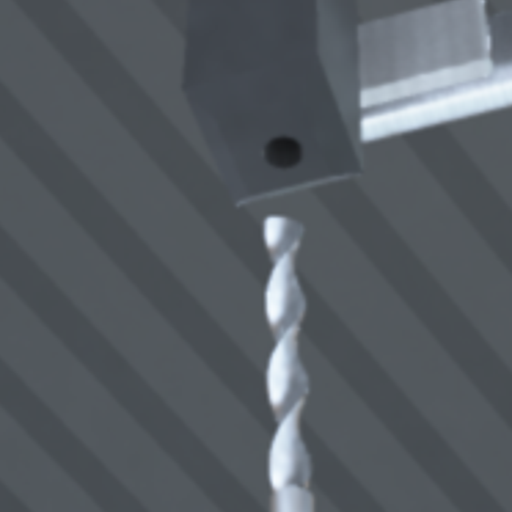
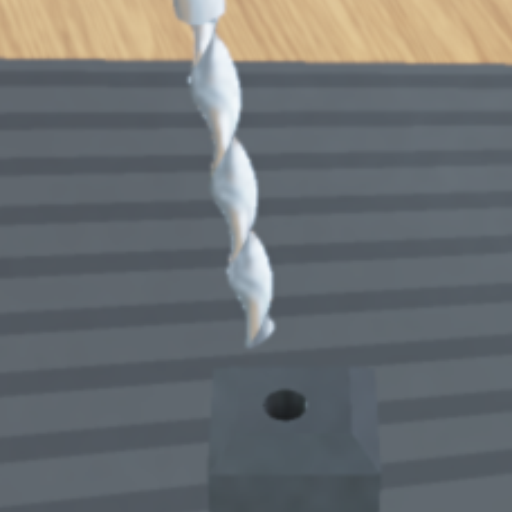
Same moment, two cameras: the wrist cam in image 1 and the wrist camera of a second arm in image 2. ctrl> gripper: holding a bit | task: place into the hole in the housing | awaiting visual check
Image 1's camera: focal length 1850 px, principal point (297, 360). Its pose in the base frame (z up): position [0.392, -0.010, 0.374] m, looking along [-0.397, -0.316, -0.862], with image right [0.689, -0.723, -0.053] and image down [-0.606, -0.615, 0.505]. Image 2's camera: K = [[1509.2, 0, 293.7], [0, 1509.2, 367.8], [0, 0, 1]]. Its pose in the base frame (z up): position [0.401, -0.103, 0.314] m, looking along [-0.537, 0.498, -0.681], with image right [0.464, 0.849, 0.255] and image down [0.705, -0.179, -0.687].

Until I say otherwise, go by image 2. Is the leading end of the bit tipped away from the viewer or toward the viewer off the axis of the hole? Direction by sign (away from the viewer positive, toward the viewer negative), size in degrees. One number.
-1

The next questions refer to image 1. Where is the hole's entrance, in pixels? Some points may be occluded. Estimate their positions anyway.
(283, 152)

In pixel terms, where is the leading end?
(284, 223)

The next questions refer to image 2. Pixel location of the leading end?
(259, 334)

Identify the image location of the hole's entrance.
(285, 405)

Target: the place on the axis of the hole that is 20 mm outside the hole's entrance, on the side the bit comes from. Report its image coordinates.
(284, 192)

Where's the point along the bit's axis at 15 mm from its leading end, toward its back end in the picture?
(228, 166)

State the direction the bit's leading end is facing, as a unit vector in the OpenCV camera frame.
[0.12, 0.73, 0.67]

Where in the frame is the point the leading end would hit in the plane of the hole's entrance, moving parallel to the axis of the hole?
(260, 400)

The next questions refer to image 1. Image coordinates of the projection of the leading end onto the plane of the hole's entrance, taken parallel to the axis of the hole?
(284, 171)
